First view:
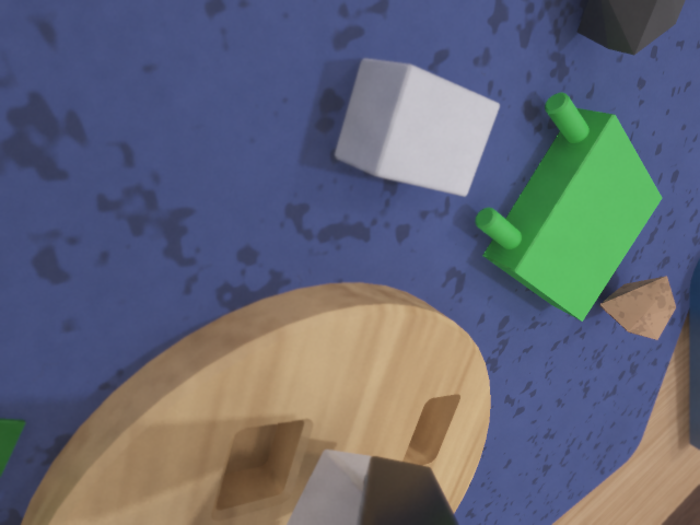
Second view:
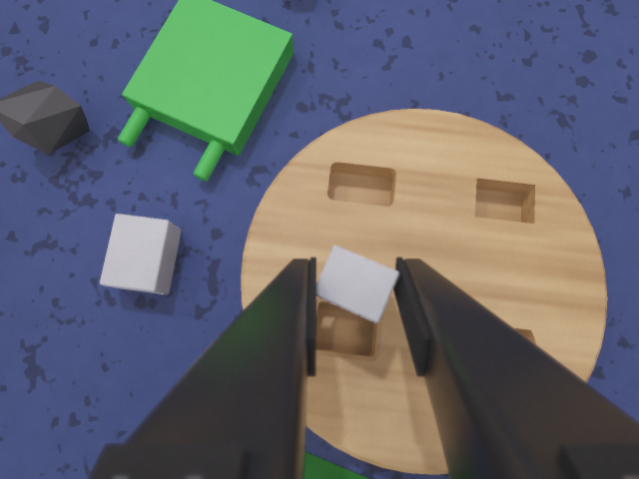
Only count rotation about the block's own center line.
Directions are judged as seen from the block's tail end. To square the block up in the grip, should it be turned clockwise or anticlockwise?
Anticlockwise

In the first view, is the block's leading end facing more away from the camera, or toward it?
Away

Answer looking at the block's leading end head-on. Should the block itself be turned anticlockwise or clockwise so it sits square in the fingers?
Clockwise

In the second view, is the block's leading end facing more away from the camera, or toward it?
Away
